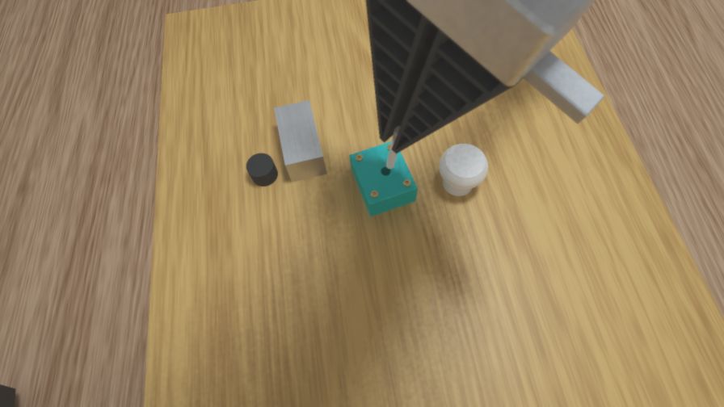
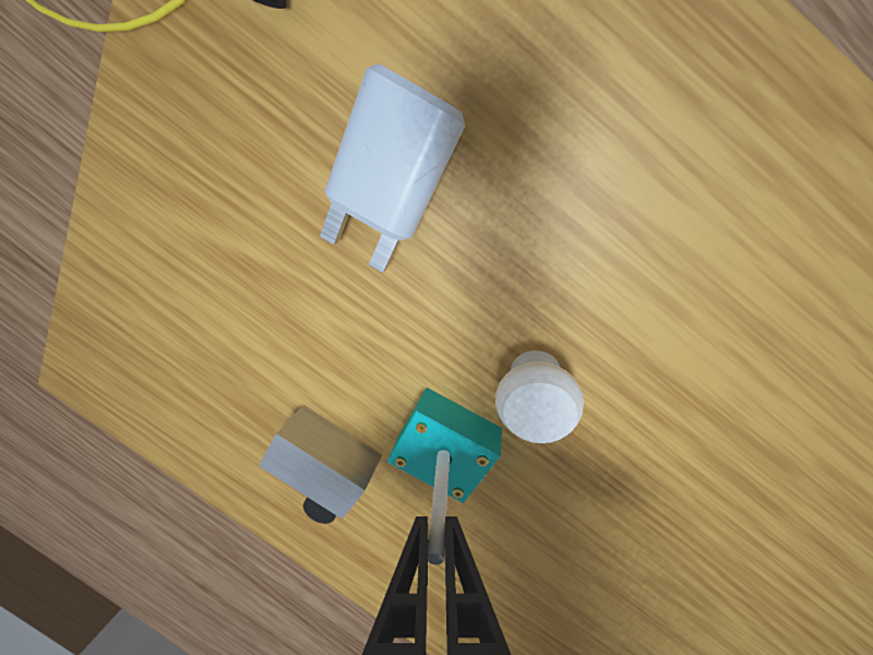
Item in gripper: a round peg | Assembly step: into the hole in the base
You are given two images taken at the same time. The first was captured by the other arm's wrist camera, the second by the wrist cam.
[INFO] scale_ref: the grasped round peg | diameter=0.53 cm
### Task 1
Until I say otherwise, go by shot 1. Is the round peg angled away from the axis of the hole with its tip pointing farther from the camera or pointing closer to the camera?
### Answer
farther

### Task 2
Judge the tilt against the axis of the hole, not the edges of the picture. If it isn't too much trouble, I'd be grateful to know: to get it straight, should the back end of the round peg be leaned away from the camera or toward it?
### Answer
Away

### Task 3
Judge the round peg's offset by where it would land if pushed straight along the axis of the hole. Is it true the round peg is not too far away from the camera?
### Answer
No

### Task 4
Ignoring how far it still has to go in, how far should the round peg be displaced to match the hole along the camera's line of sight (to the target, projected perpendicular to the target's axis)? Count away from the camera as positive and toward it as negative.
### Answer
-3.2 mm
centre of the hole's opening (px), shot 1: x=385, y=171
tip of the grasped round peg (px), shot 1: x=390, y=165
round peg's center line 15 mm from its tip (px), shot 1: x=392, y=155
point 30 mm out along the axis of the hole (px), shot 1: x=386, y=146
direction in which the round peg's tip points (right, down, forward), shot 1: [-0.05, 0.35, 0.94]
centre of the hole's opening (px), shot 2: x=444, y=458
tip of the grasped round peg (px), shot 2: x=443, y=454
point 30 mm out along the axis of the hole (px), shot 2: x=429, y=517
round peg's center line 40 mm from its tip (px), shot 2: x=436, y=542
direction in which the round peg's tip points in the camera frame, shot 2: [0.07, -0.38, 0.92]
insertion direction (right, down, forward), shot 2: [0.20, -0.37, 0.91]
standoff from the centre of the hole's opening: 2.3 mm
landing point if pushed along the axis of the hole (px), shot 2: x=444, y=451
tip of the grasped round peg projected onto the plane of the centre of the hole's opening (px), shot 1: x=390, y=167

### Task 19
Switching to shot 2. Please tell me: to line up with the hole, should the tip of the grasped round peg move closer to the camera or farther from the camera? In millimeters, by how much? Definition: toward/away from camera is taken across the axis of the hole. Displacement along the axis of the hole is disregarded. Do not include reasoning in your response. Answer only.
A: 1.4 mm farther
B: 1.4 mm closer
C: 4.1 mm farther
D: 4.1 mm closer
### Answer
C
